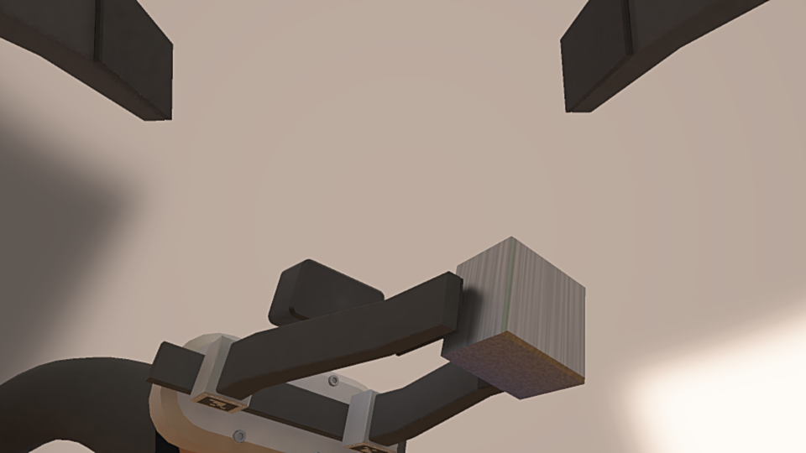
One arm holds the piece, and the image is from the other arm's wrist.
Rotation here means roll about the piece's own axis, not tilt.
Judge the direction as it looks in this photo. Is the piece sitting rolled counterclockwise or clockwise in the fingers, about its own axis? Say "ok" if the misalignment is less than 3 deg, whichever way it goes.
clockwise
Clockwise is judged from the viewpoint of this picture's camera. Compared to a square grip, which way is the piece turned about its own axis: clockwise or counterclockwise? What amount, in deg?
clockwise, 6 deg
